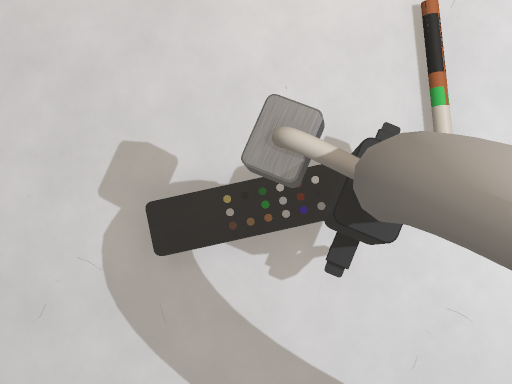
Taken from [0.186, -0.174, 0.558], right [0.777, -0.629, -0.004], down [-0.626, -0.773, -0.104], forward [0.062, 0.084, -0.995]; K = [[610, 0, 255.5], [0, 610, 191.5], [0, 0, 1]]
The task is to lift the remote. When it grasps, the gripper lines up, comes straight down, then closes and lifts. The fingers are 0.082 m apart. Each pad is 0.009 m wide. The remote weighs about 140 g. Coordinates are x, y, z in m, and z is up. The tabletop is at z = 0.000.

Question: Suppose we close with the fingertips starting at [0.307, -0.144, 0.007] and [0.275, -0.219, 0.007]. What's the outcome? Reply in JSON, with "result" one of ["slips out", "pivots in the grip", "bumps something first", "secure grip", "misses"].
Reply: {"result": "slips out"}
